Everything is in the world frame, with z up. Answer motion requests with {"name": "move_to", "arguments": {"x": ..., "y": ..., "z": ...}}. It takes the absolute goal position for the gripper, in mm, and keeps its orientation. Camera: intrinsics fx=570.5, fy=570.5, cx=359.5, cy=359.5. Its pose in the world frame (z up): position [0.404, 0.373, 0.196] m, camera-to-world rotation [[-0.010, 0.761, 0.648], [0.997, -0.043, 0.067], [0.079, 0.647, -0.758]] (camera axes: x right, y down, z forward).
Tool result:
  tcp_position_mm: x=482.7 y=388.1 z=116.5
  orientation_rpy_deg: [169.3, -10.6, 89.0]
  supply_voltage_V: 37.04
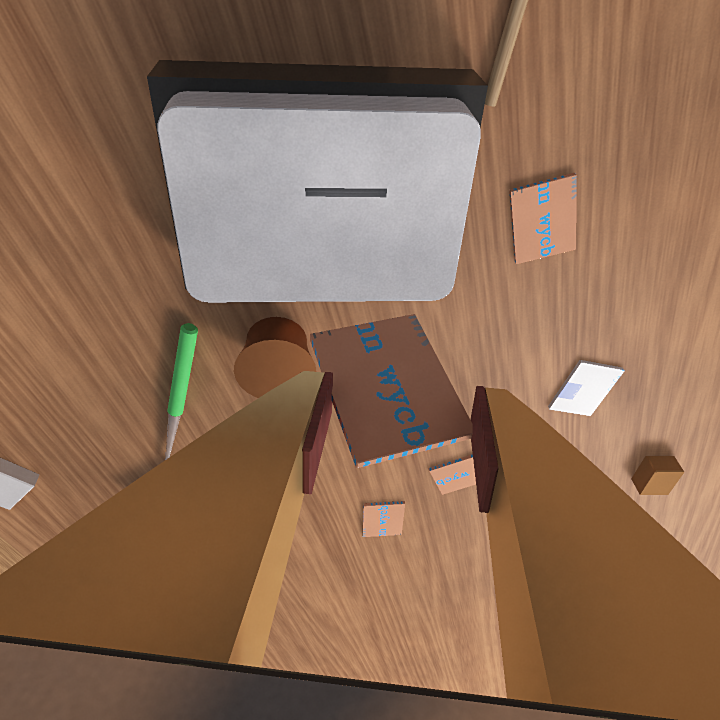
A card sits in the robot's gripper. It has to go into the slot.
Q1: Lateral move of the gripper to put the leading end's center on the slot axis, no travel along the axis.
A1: {"name": "move_to", "arguments": {"x": 480.9, "y": 388.4, "z": 116.5}}
